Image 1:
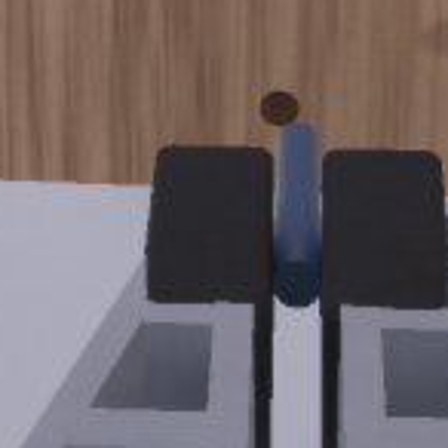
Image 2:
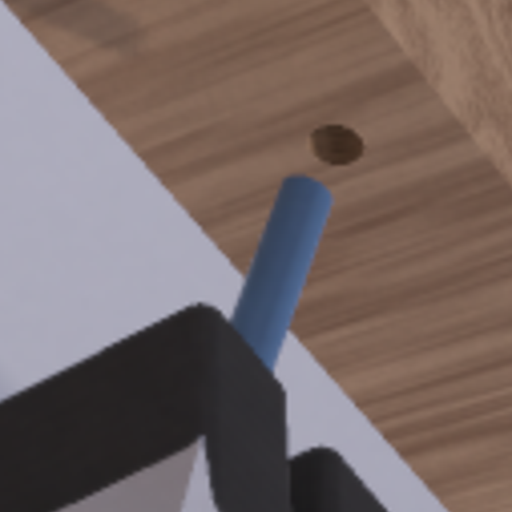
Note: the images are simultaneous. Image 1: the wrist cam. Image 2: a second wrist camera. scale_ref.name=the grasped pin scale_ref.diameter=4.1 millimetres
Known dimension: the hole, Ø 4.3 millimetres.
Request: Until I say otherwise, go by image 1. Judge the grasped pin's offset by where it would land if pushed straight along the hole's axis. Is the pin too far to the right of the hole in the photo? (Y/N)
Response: Y

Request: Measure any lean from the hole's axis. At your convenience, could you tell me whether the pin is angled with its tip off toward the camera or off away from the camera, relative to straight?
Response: Away

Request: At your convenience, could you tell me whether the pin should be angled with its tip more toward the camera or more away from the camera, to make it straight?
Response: Toward

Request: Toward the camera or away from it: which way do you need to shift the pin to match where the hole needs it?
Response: Away

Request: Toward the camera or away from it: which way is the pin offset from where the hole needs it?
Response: Toward

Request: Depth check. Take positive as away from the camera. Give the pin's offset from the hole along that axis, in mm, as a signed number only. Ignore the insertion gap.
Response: -0.6
